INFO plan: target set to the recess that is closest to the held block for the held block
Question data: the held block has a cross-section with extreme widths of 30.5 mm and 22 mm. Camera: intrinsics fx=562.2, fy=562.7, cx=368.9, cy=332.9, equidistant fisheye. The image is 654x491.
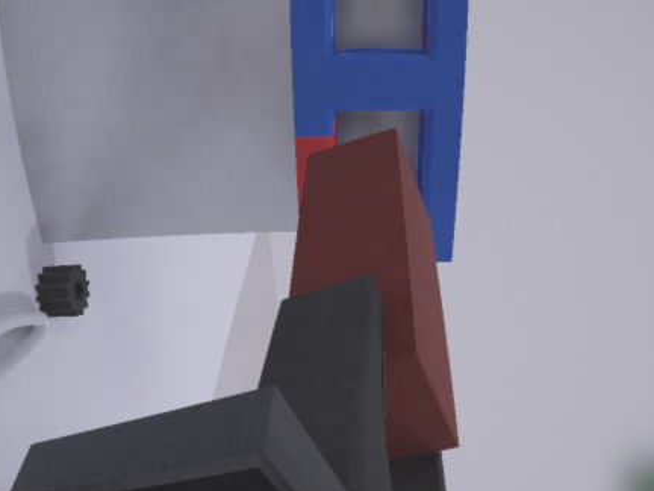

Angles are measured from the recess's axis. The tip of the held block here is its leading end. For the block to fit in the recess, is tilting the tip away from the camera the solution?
Yes
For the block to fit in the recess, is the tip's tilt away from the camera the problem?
No
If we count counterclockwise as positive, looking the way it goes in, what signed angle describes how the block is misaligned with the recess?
20°
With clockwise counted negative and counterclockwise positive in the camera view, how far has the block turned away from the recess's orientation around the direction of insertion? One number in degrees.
+20°
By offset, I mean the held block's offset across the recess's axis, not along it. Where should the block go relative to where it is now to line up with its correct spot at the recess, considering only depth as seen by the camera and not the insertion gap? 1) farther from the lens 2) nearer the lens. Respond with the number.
1
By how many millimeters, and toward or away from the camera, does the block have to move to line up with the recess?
1.7 mm away from the camera.
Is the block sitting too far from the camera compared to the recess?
No
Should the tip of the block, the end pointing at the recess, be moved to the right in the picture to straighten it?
No
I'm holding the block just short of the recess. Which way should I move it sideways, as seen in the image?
Right.
